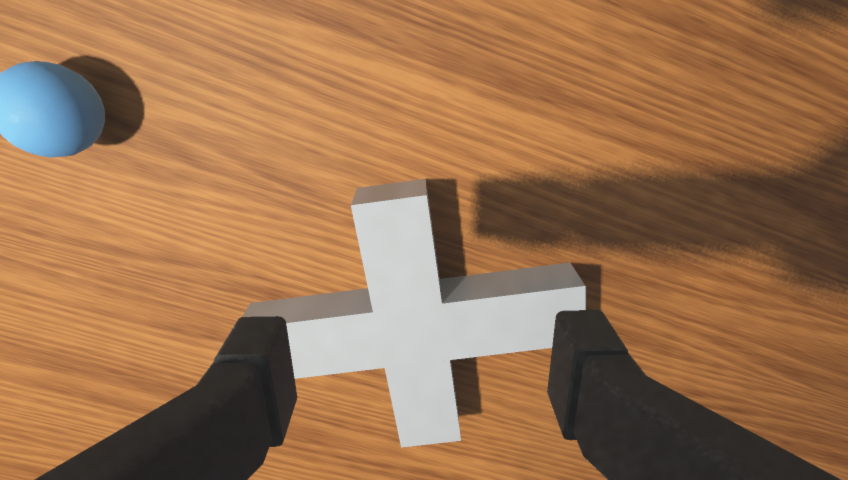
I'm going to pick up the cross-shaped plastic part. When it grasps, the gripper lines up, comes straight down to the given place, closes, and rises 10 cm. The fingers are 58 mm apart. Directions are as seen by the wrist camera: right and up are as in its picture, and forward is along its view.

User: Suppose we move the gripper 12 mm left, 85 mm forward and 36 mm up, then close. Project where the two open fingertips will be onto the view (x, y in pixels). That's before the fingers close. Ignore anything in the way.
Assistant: (318, 215) and (464, 213)

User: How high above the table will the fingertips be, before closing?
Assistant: 12 mm

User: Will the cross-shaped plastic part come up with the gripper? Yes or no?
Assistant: Yes
